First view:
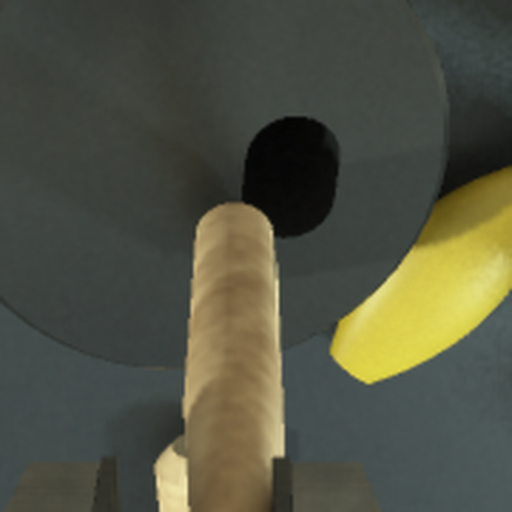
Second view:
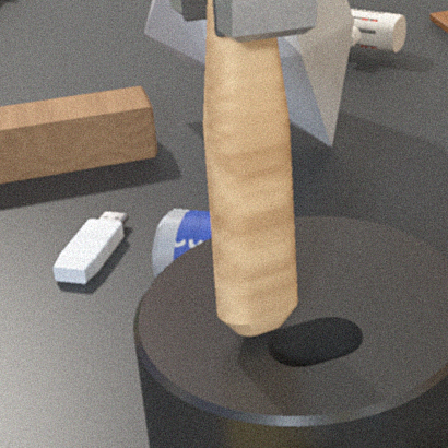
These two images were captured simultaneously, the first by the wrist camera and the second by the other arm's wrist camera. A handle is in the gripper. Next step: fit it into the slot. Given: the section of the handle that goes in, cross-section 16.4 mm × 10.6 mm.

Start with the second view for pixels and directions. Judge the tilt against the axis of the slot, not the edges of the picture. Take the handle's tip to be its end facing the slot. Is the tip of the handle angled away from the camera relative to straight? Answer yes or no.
no

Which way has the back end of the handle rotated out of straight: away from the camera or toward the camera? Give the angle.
Away from the camera, 8.4°

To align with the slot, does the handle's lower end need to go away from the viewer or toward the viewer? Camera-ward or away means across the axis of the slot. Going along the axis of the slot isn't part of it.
Toward

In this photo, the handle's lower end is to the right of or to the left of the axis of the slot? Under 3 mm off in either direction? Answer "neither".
Left

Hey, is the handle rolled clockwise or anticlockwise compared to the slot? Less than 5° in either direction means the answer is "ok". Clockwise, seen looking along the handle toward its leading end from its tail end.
Anticlockwise

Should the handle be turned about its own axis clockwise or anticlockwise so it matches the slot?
Clockwise
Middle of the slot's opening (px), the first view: (290, 178)
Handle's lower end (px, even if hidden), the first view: (237, 243)
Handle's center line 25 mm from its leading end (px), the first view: (235, 340)
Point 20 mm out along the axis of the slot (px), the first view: (316, 255)
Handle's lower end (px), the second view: (259, 325)
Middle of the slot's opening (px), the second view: (315, 341)
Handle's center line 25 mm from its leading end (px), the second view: (251, 207)
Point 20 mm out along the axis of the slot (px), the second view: (312, 255)
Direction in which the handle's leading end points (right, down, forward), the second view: [0.02, 0.95, 0.31]
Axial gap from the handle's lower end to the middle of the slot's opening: 2 mm
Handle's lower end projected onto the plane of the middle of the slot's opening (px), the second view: (259, 333)
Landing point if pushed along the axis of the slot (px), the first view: (235, 235)

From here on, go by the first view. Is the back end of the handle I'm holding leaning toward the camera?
Yes.

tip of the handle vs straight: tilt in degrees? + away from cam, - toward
+5.3°
